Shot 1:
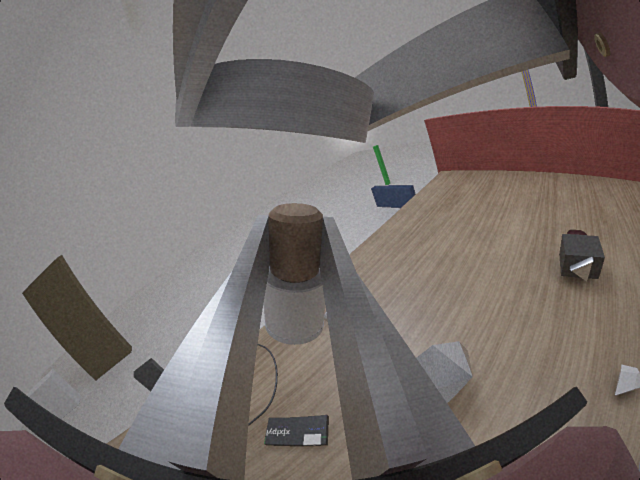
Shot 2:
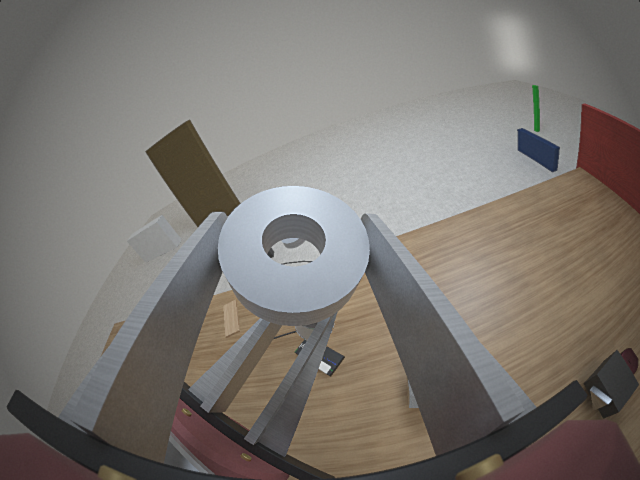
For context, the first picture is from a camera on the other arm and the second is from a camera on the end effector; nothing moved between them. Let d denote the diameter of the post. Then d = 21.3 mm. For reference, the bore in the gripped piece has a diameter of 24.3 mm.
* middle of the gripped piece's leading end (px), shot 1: [278, 131]
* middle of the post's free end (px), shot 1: [295, 209]
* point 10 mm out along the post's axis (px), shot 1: [296, 183]
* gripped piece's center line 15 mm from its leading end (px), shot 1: [284, 88]
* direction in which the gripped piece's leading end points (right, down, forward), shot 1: [-0.14, 0.90, 0.40]
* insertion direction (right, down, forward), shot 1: [-0.06, 0.91, 0.40]
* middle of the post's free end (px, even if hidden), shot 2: [314, 287]
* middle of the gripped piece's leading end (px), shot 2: [293, 260]
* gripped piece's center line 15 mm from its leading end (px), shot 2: [293, 240]
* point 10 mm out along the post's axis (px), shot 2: [315, 278]
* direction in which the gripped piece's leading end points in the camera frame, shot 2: [-0.09, 0.58, 0.81]
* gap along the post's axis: 2.94 cm
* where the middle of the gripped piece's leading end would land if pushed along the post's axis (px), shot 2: [297, 291]
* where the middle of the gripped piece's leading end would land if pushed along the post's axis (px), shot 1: [276, 214]

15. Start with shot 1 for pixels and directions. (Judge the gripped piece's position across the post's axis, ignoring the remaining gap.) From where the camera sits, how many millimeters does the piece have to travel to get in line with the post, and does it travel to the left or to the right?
7.2 mm, to the right

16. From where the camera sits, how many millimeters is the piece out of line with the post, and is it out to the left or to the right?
7.2 mm, to the left

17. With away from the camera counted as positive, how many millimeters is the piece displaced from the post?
-6.5 mm

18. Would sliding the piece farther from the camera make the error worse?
No

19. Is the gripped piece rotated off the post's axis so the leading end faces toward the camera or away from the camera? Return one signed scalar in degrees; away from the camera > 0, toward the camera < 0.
1

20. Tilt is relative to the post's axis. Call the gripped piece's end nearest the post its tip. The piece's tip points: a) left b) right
a
